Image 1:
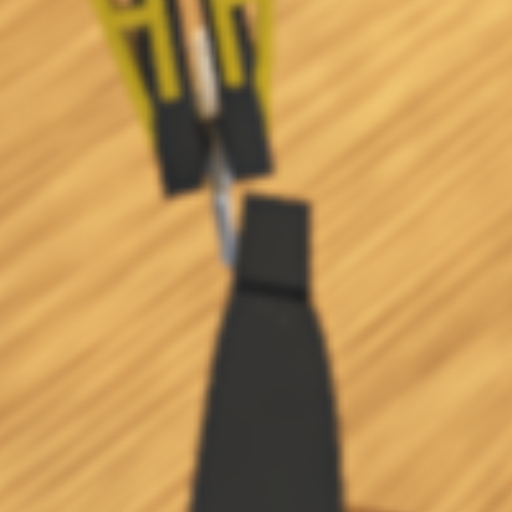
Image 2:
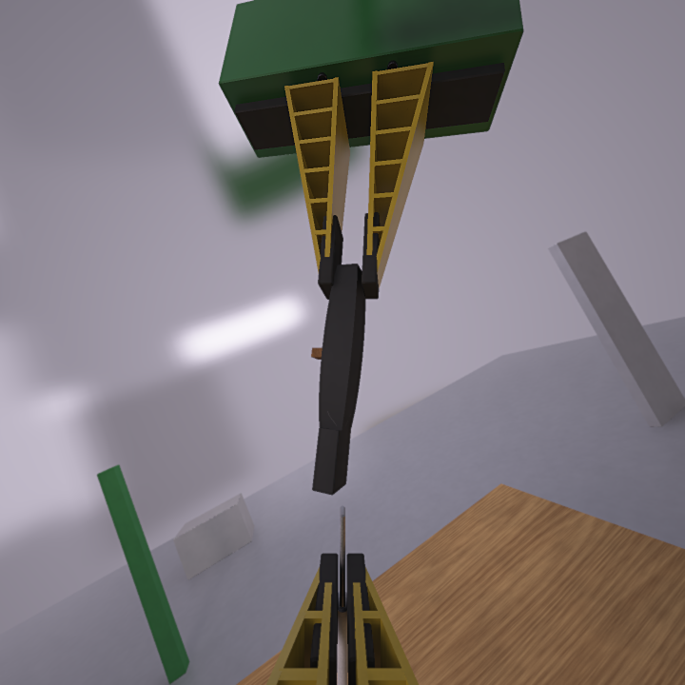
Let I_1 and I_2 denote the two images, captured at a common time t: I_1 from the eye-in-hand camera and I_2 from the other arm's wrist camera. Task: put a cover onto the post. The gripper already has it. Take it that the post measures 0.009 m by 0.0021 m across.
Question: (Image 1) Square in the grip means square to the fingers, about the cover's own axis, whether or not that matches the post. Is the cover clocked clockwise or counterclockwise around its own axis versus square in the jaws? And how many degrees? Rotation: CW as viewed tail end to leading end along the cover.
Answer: 9 deg clockwise
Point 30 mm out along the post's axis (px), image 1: [236, 346]
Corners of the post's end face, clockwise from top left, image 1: [215, 202], [223, 200], [234, 263], [226, 265]
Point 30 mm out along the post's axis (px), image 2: [342, 427]
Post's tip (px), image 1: [224, 233]

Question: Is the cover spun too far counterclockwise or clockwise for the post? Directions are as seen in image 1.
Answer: Clockwise

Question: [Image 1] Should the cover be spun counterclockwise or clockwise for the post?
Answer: Counterclockwise

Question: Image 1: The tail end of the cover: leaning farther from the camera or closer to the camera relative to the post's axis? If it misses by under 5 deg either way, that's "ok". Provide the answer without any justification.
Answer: ok
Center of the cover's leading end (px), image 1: [268, 258]
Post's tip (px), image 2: [342, 510]
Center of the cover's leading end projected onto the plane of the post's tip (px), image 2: [329, 508]
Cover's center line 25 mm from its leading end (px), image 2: [336, 421]
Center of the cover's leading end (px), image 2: [329, 487]

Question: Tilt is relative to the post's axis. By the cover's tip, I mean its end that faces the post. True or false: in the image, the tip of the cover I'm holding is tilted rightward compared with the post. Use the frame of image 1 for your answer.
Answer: True

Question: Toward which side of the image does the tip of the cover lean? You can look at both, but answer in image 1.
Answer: Right
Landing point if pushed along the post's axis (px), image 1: [263, 233]
